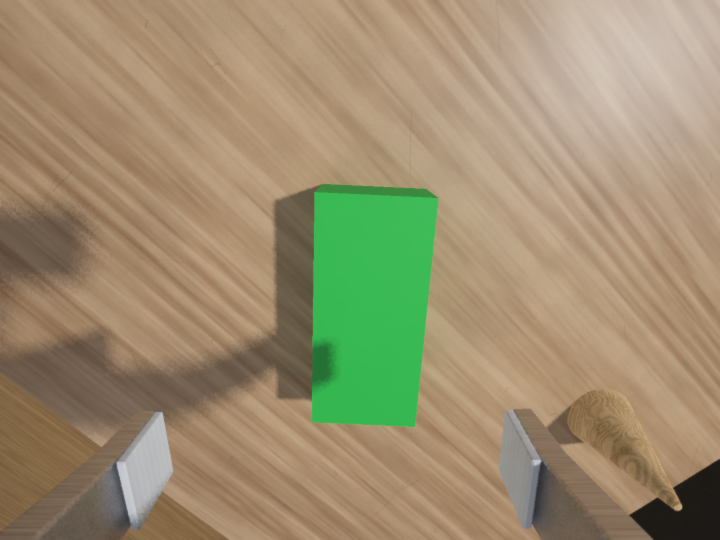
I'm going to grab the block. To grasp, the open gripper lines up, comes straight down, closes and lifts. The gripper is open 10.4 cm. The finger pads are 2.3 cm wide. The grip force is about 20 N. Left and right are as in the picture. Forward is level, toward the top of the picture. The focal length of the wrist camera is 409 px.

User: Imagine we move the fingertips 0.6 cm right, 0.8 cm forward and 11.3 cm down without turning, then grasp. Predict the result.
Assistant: It's held firmly, and lifts cleanly.

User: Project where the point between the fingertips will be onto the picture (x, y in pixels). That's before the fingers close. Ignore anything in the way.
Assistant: (357, 291)

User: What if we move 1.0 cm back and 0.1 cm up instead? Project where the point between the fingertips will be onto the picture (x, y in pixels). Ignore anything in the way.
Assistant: (334, 471)

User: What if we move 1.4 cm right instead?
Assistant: (380, 441)

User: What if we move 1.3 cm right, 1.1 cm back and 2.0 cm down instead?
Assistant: (373, 429)

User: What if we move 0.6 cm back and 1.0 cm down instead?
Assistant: (336, 437)
